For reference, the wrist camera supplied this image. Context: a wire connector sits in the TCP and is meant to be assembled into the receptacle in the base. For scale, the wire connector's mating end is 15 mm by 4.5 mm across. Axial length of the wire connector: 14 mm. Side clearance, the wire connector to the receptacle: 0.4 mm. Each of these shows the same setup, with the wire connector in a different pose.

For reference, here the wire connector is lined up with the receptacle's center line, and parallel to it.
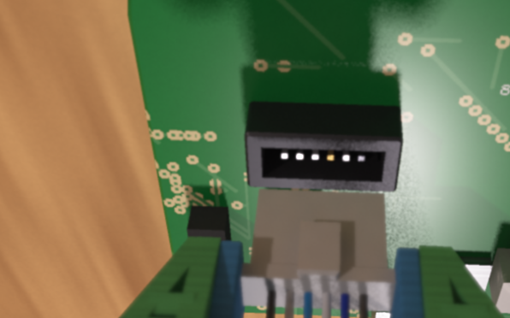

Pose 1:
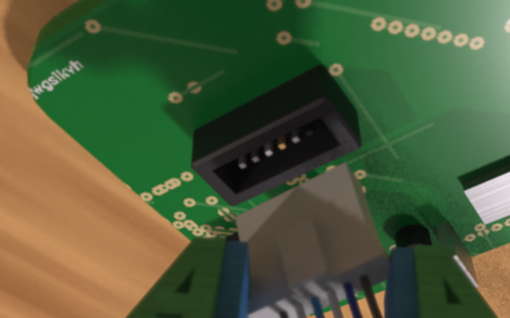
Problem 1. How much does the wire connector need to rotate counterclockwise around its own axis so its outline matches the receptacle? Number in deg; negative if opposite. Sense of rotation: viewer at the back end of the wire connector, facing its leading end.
4
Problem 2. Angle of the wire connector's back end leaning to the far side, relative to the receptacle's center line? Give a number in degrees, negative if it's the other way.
4
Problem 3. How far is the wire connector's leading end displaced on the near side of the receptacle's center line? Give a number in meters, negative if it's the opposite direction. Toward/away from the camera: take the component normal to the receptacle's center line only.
-0.0015
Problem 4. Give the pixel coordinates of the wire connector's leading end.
[297, 197]

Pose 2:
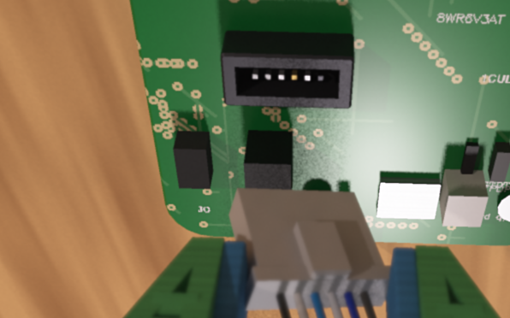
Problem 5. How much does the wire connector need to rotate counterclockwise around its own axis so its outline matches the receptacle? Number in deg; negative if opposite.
16
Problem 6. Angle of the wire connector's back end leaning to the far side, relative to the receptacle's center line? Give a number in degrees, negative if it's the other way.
3
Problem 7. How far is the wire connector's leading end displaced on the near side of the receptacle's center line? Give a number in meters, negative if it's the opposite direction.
0.0031
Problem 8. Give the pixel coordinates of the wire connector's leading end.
[291, 201]

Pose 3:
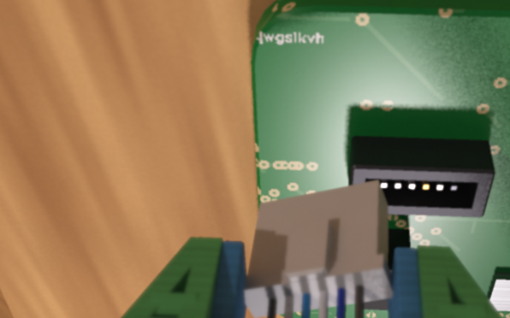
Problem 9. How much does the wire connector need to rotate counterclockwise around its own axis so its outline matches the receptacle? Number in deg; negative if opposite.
-20
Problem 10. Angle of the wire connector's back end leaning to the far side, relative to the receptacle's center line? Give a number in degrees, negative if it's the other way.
0
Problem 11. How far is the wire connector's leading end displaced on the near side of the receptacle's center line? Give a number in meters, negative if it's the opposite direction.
0.0107
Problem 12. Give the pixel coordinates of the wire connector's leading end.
[323, 203]

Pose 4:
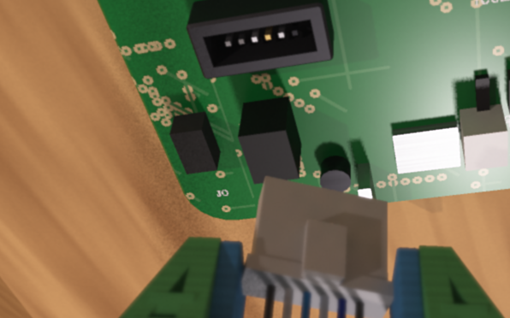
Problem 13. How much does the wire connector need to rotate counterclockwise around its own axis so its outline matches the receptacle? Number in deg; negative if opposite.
25
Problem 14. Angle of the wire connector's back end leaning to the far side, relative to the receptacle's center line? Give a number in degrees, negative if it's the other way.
3
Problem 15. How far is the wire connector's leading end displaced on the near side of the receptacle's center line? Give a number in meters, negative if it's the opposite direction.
-0.0027
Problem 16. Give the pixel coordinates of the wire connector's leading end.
[322, 199]

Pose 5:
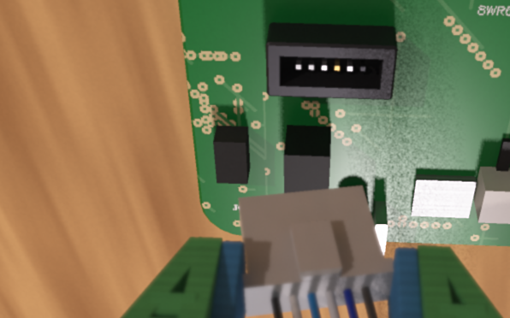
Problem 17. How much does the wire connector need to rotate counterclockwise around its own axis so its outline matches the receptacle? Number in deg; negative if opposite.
0
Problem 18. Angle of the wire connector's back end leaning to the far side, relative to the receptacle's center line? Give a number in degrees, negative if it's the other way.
4
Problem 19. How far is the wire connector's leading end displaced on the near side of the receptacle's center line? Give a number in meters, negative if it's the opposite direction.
0.0005
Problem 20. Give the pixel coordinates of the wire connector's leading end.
[300, 203]

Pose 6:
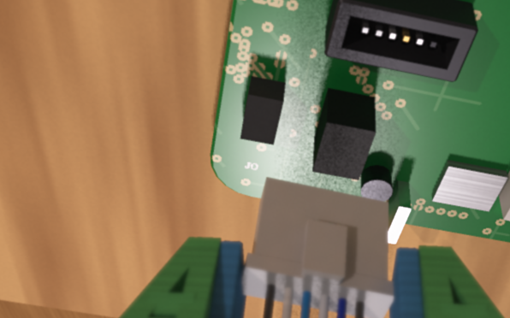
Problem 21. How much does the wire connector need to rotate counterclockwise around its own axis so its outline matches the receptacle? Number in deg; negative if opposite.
1
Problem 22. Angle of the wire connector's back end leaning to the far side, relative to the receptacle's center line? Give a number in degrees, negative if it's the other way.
2
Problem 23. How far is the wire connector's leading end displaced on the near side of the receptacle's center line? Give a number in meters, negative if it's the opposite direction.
-0.0045
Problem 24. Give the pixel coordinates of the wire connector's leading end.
[323, 200]

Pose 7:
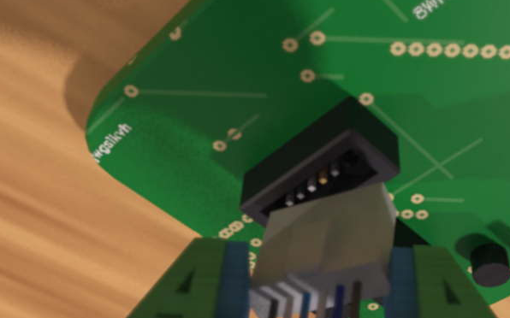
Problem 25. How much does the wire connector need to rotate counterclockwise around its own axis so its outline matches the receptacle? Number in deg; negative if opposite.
18
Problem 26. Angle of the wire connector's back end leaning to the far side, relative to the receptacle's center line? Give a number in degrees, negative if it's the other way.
-5
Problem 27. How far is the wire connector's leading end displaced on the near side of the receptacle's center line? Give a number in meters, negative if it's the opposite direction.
-0.0001
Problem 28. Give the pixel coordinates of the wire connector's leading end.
[332, 209]
